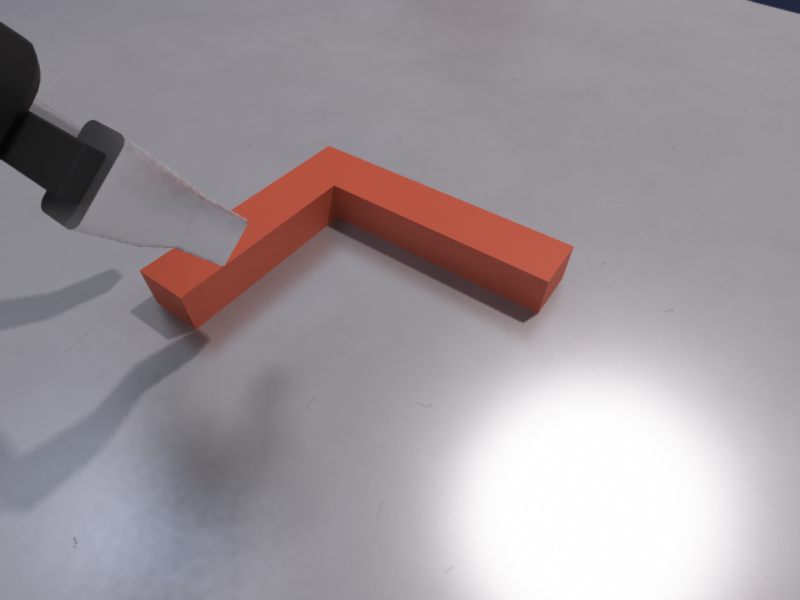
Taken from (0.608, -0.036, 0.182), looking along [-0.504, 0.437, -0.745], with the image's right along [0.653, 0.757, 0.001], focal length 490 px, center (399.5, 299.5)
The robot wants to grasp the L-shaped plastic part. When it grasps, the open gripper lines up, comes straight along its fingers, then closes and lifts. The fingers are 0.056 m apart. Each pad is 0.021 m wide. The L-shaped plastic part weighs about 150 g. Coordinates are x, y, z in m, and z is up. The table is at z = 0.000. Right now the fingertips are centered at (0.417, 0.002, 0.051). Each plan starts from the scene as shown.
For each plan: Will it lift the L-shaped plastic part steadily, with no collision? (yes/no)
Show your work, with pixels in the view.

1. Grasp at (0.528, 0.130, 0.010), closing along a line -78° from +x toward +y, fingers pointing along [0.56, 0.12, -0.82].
Open fingertips: (523, 311) and (573, 246)
Their height above the table: 0.010 m
Way in: clear.
The fingers overlap it by 0.022 m from their tips.
Width at the pads: 0.029 m
Once gripped, the pads press on it head-on.
Weight: about 150 g
Center of mass: (355, 228)
The pads can hold that.
Answer: yes

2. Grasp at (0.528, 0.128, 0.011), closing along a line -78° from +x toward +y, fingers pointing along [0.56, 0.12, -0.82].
Open fingertips: (519, 312) and (570, 246)
Their height above the table: 0.011 m
Way in: clear.
The fingers overlap it by 0.021 m from their tips.
Width at the pads: 0.029 m
Once gripped, the pads press on it head-on.
Weight: about 150 g
Center of mass: (355, 228)
The pads can hold that.
Answer: yes
